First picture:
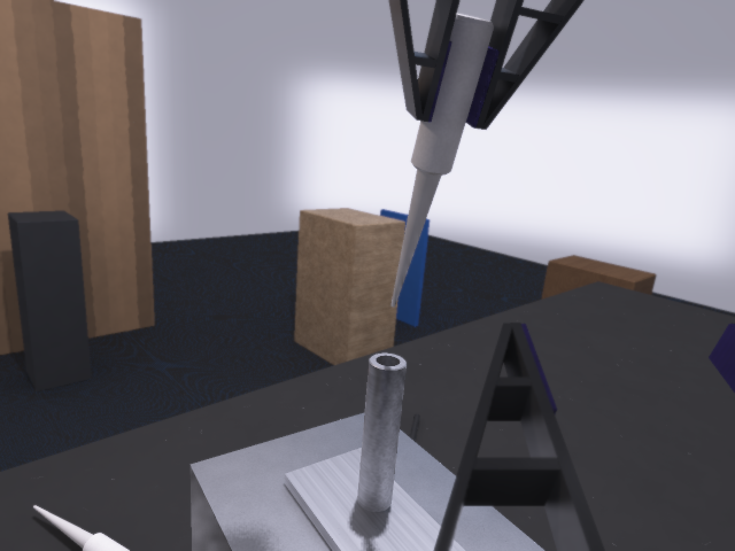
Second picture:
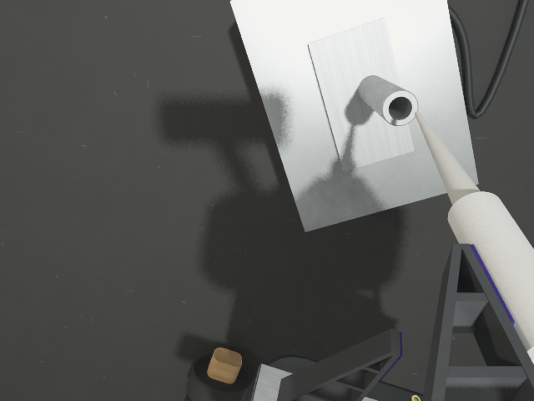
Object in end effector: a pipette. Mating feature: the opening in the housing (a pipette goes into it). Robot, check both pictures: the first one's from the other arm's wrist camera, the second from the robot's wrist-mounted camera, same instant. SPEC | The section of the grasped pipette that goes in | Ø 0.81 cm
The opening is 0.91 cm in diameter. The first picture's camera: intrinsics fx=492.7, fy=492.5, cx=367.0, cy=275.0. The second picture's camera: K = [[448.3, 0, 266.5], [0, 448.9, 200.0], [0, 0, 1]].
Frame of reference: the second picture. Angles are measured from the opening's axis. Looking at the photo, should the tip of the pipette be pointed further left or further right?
It should be pointed further right.
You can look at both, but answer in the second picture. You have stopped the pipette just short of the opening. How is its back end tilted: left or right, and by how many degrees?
Right, 2°
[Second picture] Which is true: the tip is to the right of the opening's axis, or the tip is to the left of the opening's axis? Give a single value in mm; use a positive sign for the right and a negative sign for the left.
+0.5
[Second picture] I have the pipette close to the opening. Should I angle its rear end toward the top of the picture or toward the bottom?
Top
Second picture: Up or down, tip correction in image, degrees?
Down 17°
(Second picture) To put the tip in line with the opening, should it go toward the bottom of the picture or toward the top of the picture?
Down
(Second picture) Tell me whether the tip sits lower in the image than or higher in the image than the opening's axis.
Higher
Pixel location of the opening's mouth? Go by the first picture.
[387, 360]
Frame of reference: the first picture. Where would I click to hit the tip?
[393, 305]
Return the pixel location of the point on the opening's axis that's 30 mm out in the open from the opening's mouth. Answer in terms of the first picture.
[395, 284]
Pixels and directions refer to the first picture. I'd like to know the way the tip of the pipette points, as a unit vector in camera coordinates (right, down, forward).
[-0.19, 0.84, 0.52]
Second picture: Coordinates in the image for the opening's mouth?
[400, 108]
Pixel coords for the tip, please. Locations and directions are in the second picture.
[417, 113]
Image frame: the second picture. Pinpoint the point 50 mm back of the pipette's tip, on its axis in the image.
[468, 202]
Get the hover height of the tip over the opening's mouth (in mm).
21.2 mm
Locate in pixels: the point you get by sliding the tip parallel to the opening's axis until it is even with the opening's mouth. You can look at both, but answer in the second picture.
[402, 103]
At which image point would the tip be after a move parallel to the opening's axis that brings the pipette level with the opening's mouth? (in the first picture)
[387, 358]
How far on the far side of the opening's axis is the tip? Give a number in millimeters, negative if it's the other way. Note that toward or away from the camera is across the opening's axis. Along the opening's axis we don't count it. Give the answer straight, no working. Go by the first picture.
+1.8
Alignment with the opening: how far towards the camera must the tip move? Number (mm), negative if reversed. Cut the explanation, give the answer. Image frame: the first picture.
+1.8
